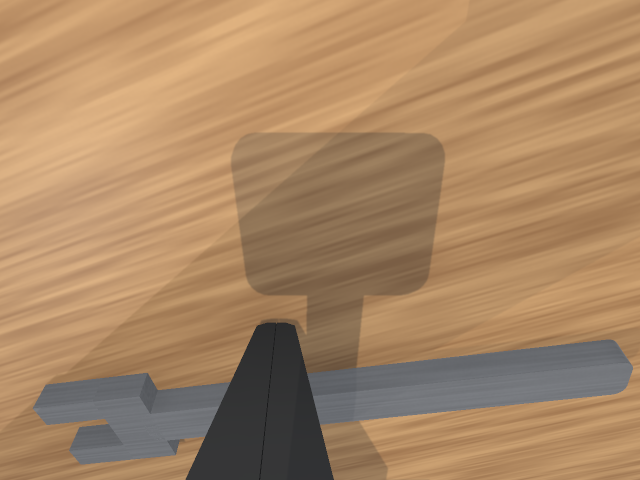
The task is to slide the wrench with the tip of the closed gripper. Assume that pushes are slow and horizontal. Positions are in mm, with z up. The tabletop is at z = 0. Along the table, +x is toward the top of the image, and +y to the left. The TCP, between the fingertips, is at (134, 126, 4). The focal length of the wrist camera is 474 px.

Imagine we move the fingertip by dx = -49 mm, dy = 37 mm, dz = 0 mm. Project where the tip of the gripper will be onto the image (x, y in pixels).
(170, 435)

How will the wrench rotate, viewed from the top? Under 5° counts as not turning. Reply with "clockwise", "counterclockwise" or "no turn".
counterclockwise

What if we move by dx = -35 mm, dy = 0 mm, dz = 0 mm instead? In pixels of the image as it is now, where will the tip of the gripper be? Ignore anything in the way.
(282, 408)
